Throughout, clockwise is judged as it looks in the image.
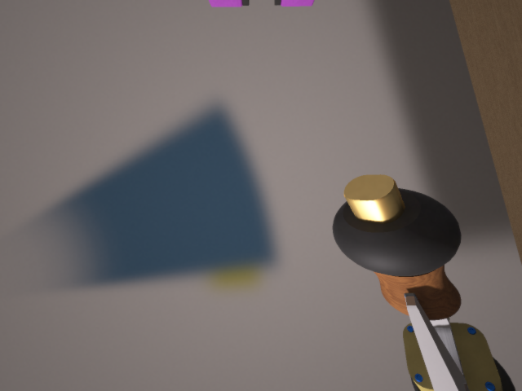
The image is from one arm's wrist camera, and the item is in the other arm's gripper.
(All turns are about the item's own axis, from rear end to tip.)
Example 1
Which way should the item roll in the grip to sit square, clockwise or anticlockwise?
Anticlockwise
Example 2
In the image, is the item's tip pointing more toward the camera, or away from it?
Toward
